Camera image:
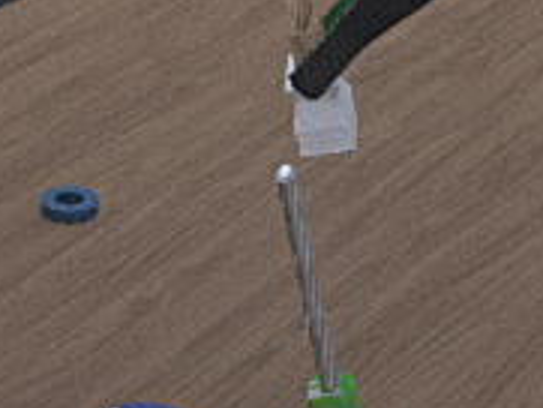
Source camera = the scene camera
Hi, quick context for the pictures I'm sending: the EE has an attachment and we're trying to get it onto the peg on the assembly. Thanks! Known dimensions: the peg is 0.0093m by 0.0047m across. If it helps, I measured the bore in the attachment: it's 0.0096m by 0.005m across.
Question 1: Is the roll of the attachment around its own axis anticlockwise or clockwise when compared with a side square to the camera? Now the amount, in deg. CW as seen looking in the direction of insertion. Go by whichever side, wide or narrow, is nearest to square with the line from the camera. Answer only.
clockwise, 7°

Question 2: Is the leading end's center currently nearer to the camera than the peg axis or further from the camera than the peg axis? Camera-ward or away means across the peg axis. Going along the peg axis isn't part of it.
further

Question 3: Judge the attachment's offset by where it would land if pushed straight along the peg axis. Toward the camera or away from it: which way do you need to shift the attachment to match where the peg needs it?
Toward

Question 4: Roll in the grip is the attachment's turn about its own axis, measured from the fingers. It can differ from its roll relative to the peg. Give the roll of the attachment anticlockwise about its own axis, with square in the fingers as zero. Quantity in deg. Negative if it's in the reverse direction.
-1

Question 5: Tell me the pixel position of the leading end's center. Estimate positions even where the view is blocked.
(329, 137)

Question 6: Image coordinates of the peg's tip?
(285, 170)

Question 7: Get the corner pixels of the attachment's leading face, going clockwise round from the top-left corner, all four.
(303, 125), (357, 118), (355, 150), (300, 157)

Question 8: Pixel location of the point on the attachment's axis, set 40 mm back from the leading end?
(299, 1)

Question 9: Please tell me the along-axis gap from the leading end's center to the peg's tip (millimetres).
2 mm
